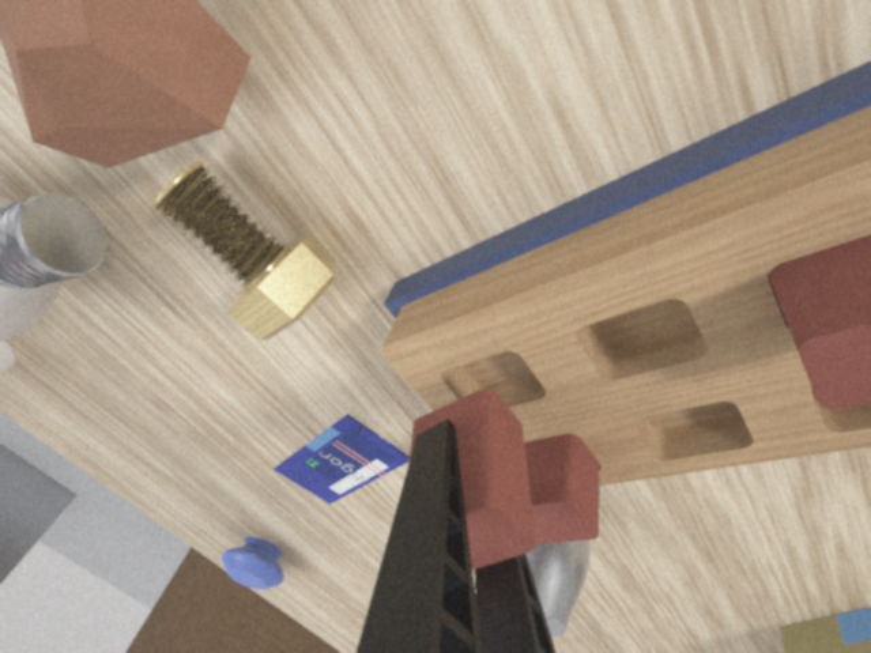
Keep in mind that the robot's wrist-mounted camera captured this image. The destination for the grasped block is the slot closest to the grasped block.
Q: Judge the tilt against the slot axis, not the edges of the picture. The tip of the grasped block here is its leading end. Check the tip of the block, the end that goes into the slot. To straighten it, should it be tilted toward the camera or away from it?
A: Toward the camera

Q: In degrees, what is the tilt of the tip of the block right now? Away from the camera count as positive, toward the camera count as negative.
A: +6°

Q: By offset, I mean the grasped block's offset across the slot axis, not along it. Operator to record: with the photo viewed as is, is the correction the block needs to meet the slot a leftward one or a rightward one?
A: Rightward

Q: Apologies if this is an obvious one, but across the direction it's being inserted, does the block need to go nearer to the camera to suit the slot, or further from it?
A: nearer

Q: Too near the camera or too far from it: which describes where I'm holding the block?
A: Too far from it.

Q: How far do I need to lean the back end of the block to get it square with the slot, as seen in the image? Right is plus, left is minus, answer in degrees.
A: -11°
